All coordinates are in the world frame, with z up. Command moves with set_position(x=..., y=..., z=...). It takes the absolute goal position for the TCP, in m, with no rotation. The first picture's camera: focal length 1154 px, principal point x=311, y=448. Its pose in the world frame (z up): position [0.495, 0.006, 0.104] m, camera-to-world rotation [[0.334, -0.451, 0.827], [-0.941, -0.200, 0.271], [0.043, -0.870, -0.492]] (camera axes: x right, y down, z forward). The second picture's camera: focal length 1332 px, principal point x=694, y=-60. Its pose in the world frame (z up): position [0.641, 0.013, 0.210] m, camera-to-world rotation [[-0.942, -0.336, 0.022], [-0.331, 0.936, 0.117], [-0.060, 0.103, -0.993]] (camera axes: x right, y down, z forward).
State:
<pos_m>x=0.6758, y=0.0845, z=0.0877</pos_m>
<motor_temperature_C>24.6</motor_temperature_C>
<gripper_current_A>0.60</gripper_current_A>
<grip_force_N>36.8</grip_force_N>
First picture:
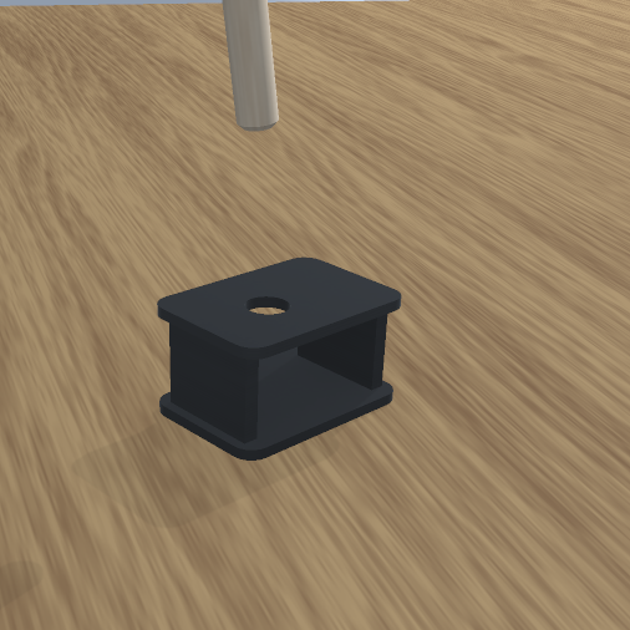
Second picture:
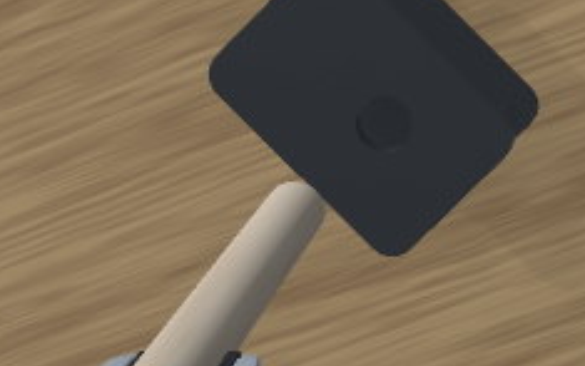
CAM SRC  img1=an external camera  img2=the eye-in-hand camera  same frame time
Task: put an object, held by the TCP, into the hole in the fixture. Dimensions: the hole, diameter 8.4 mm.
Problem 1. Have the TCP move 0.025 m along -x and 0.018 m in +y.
set_position(x=0.6508, y=0.1025, z=0.0877)

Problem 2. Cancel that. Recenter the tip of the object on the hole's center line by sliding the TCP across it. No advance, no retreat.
set_position(x=0.6755, y=0.0818, z=0.0877)
